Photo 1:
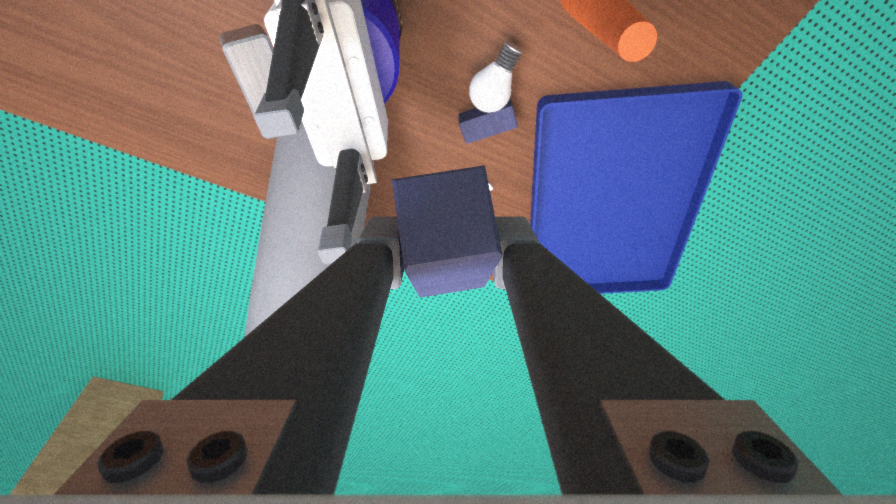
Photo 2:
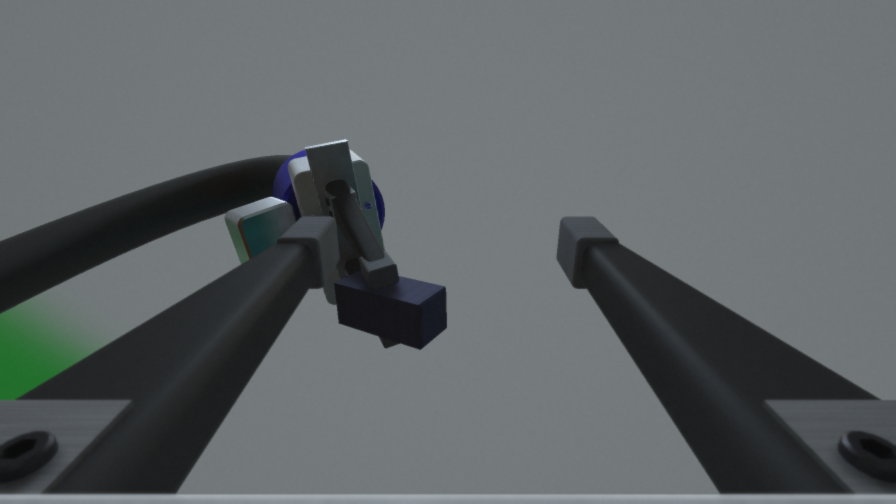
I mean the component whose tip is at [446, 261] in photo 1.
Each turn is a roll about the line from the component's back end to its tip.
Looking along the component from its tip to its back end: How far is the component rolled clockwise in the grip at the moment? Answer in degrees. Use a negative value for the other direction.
9

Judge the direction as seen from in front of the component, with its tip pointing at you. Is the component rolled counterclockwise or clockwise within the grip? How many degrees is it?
9° clockwise
